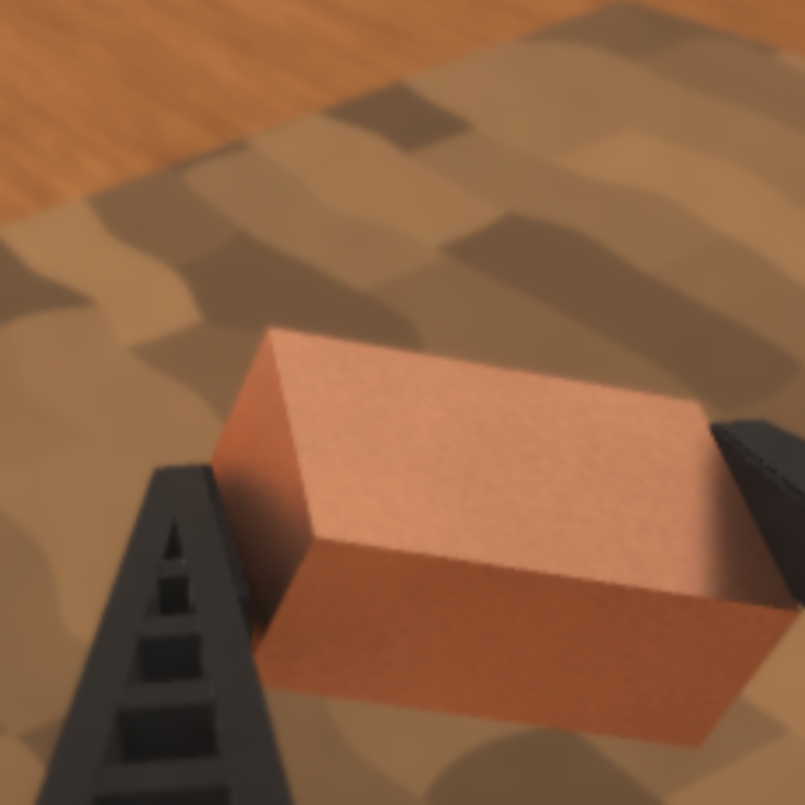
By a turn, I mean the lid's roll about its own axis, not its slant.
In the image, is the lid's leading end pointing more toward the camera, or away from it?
Away
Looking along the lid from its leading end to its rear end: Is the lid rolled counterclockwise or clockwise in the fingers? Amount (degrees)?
Counterclockwise, 19°
